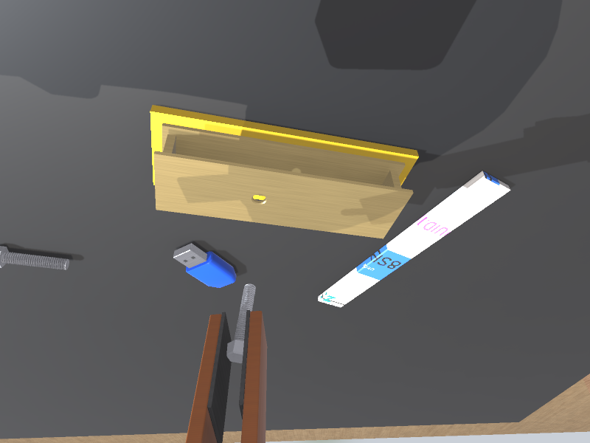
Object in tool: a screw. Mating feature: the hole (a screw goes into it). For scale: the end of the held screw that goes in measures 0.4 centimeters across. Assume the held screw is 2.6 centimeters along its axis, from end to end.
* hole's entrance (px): (259, 199)
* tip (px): (250, 287)
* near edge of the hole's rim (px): (259, 194)
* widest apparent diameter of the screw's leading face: 11 px
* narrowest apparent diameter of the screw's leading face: 7 px
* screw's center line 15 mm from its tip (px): (243, 326)
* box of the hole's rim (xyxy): [252, 194, 265, 203]
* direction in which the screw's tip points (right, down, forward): [0.08, -0.70, 0.71]
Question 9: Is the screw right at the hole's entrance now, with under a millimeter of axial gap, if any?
no
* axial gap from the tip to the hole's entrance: 34.3 mm
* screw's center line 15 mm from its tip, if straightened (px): (248, 329)
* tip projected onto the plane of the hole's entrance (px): (253, 209)
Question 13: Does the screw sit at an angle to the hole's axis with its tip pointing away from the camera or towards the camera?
away
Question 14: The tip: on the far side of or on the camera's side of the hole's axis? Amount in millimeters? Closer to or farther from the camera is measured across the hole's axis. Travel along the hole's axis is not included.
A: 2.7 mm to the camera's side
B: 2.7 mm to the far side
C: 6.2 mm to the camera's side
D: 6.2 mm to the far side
D
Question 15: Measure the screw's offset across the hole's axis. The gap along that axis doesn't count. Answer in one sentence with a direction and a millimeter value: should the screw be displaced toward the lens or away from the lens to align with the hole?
It should be displaced 6.2 mm toward the lens.
